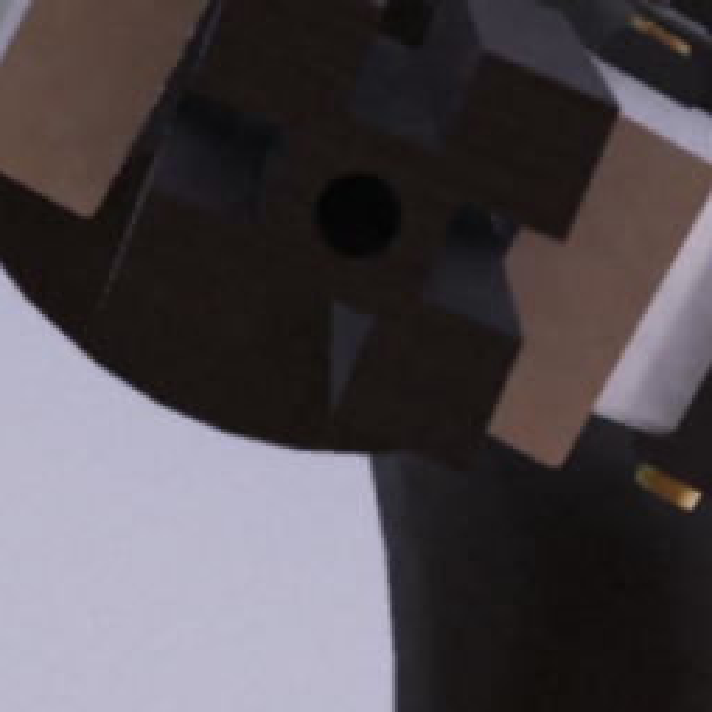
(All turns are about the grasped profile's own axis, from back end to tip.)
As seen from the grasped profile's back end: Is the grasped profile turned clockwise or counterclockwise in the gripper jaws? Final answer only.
Clockwise
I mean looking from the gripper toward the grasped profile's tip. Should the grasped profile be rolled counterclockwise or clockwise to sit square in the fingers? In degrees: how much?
6° counterclockwise
